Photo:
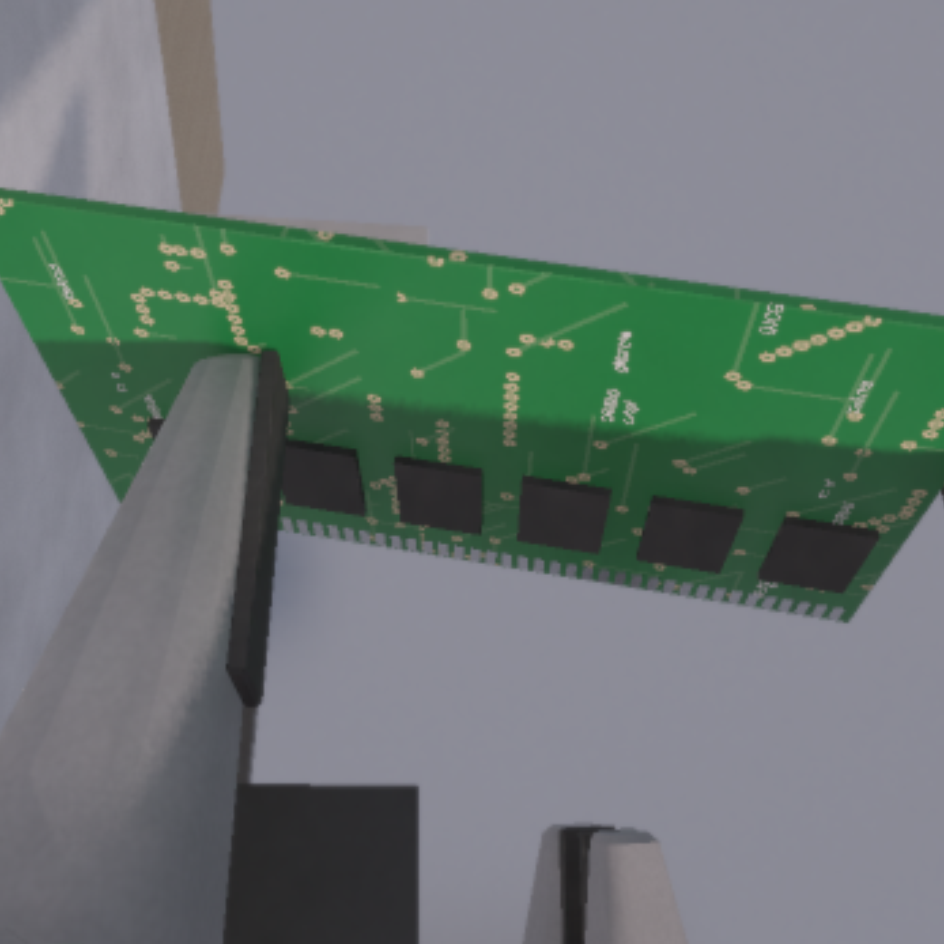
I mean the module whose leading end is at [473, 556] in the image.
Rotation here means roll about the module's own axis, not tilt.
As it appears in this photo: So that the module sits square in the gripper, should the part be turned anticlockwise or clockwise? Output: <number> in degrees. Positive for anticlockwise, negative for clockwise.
11
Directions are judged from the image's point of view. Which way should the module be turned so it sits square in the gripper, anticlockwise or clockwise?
anticlockwise
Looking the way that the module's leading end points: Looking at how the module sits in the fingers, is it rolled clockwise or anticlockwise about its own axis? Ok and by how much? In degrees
clockwise, 11°
